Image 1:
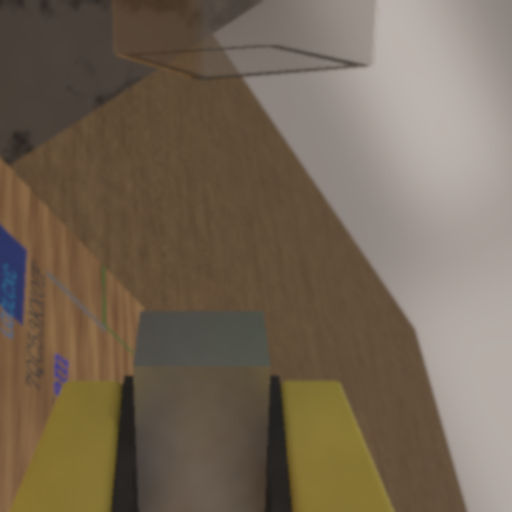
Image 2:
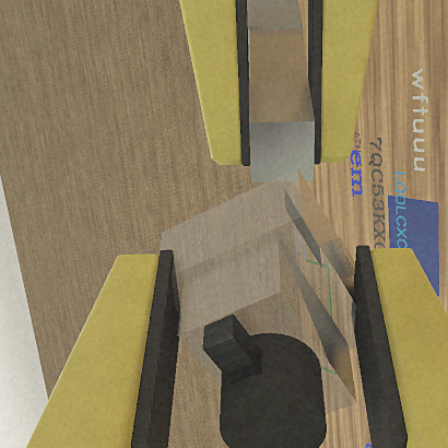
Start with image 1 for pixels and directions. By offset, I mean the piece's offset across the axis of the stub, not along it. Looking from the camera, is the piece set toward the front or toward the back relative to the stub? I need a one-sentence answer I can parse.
It is set toward the back.
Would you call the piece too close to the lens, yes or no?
No
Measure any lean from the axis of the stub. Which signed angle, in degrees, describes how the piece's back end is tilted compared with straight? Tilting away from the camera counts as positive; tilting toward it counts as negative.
+3°
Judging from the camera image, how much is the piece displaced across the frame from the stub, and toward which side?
3.5 mm toward the right
